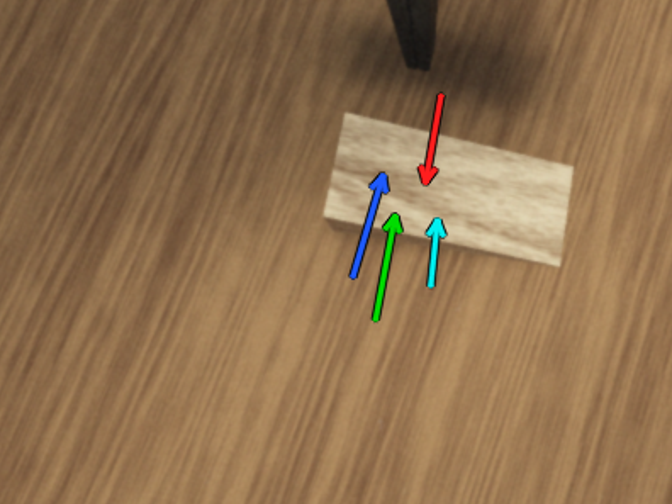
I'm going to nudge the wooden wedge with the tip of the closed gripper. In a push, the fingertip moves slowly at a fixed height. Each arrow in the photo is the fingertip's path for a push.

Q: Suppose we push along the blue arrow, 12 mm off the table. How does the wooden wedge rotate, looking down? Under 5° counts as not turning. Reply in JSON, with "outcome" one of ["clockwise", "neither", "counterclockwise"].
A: {"outcome": "clockwise"}
